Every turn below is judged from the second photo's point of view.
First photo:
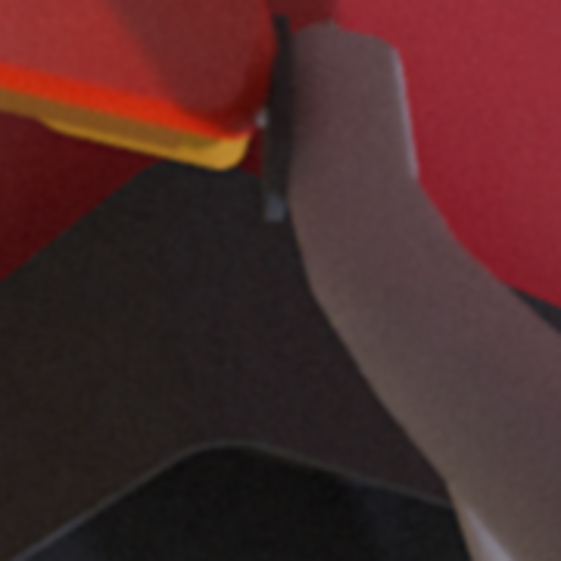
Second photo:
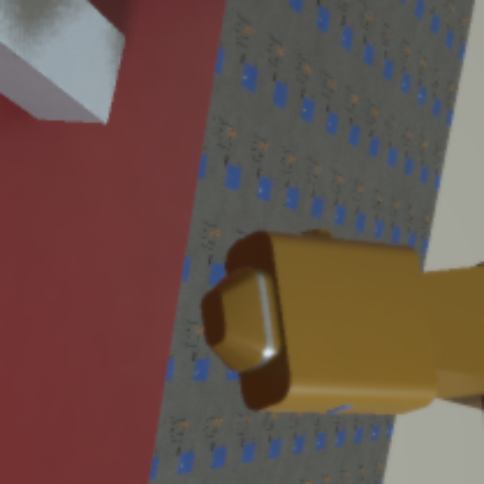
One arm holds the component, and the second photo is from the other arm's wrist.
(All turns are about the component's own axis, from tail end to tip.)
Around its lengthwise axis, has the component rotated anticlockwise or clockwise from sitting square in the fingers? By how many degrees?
Anticlockwise, 8°
